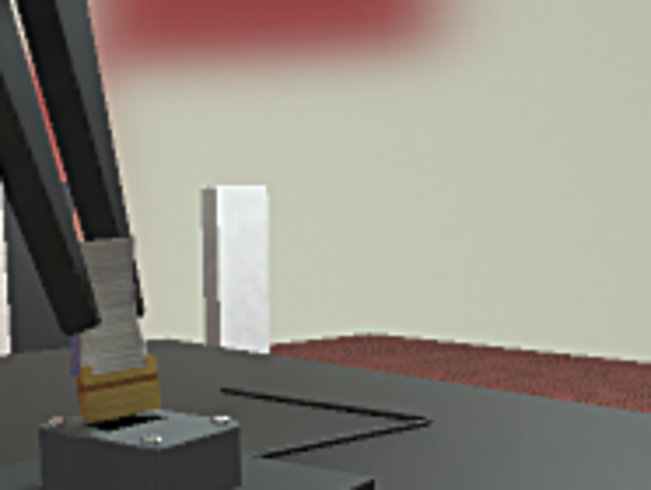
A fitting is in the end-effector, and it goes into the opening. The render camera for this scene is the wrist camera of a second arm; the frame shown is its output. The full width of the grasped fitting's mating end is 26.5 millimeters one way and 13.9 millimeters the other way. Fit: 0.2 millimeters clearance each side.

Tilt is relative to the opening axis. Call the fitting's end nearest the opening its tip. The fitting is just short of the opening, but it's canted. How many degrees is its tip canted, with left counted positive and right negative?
-5°
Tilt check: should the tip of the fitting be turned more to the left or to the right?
left
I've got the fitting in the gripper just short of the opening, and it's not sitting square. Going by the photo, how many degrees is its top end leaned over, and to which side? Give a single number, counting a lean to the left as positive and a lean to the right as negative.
5°
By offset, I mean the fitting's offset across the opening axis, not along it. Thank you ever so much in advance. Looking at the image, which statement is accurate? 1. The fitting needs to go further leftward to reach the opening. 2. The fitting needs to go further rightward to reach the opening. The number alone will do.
2
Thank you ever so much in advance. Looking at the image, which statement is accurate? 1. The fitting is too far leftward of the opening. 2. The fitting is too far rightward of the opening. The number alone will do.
1
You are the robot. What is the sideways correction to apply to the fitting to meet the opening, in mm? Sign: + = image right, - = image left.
+1.7 mm
